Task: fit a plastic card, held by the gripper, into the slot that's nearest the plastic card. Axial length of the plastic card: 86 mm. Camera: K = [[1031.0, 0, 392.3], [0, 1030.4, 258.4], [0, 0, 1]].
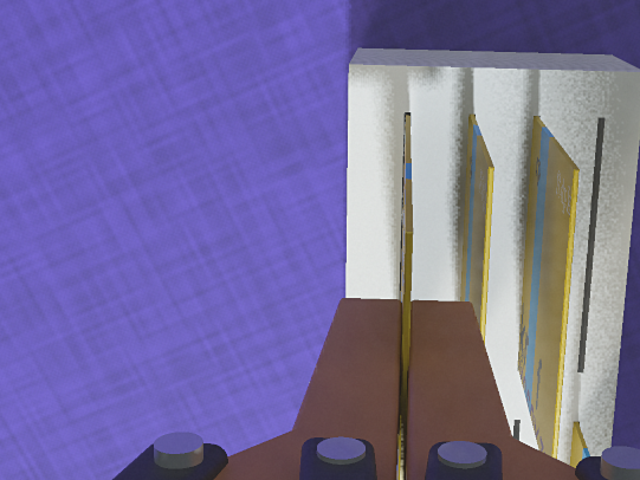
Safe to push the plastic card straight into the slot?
Yes. It's lined up and straight, so push it straight in.
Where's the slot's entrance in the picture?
[403, 244]
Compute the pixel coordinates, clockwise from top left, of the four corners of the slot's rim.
[404, 117], [411, 117], [403, 363], [397, 363]
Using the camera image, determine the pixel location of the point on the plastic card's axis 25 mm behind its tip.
[403, 286]
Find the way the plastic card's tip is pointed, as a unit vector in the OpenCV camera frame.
[0.01, -0.29, 0.96]
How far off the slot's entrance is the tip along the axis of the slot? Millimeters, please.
2 mm
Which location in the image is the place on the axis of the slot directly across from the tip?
[403, 247]
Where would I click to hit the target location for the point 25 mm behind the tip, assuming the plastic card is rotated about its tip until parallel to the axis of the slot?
[403, 285]
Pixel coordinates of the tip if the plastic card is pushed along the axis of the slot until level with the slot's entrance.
[404, 244]
